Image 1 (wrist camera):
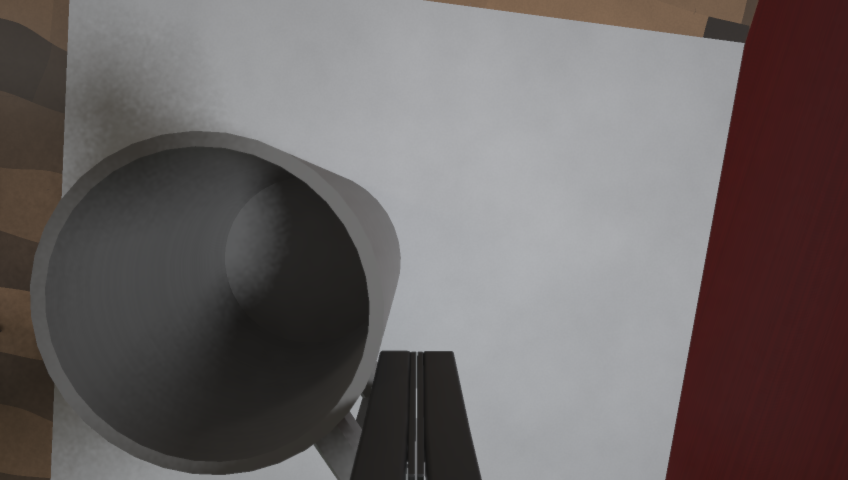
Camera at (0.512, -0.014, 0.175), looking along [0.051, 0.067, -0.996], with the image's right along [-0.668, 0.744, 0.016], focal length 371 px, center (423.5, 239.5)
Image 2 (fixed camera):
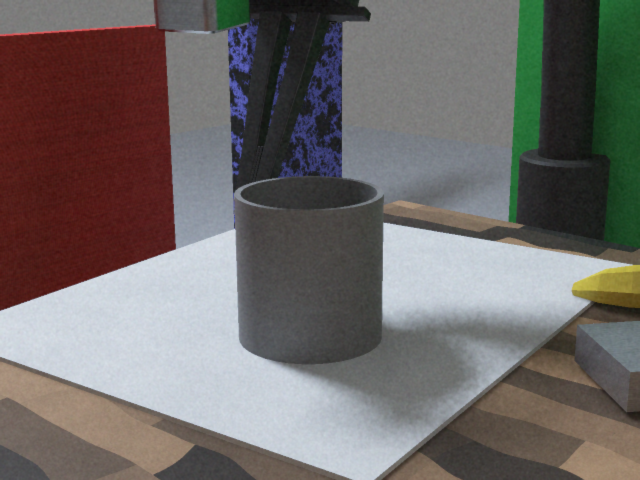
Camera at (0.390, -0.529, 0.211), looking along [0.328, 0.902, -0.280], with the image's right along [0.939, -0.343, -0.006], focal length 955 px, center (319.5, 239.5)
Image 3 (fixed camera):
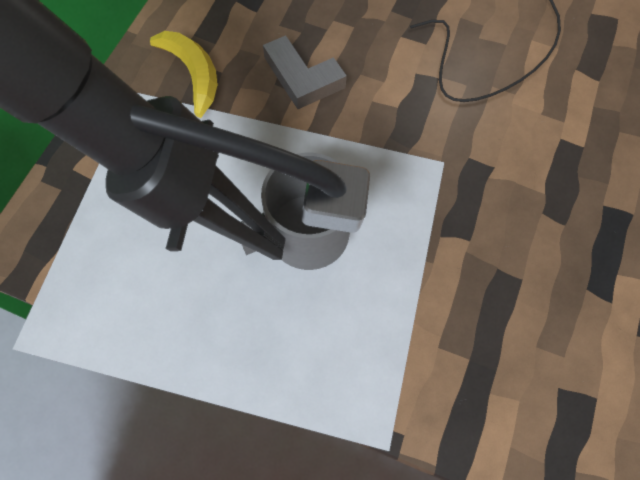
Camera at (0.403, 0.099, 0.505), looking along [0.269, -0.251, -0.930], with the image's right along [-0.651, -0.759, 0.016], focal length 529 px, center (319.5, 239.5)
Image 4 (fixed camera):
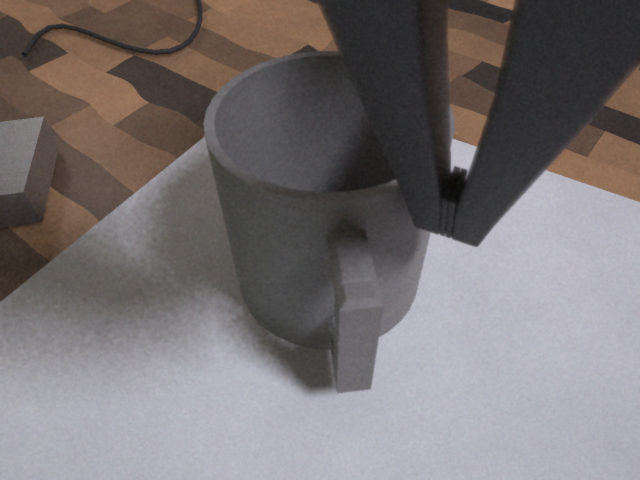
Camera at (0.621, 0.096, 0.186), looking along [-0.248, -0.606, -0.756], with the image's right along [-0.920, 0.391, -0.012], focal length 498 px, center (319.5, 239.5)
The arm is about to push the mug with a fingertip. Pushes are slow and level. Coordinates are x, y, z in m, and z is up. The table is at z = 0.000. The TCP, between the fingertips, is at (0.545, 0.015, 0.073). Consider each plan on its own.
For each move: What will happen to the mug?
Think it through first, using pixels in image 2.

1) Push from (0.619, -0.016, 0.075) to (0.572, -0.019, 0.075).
Center of mass: (309, 273)
Path: (385, 195) to (313, 203)
Looking along the push, its line passes 0.009 m right of the center of mass.
Pushing on the right turns it counterclockwise.
Answer: It slides, and turns counterclockwise by about 20° (seen from above).

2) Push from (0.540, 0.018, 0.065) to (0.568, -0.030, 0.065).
Center of mass: (309, 273)
Path: (243, 210) to (313, 225)
Looking along the push, its line passes 0.002 m left of the center of mass.
That leaves almost no lever to turn it.
Answer: It slides along with almost no turn.
